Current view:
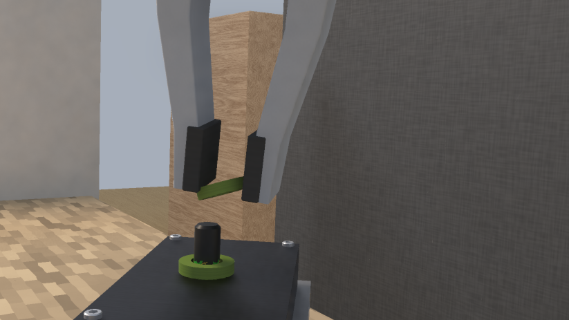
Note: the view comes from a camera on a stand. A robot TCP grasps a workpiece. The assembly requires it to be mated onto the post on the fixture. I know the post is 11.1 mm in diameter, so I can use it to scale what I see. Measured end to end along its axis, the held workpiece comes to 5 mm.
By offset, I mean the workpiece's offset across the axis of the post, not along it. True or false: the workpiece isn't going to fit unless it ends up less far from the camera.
True

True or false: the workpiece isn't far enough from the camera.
False

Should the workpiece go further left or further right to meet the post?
left

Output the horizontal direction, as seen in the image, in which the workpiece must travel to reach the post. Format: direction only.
left

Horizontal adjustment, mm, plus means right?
-7 mm

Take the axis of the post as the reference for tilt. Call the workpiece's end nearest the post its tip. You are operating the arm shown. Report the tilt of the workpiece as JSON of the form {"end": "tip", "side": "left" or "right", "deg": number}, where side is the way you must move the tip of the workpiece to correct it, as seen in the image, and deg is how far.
{"end": "tip", "side": "left", "deg": 16}

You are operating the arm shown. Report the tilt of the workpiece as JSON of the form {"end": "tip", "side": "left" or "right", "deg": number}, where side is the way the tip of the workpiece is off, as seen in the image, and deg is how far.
{"end": "tip", "side": "right", "deg": 16}

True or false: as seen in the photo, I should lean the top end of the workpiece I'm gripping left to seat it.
False

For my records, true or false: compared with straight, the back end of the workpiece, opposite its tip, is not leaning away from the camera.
False

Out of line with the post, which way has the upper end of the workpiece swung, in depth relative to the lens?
Away from the lens
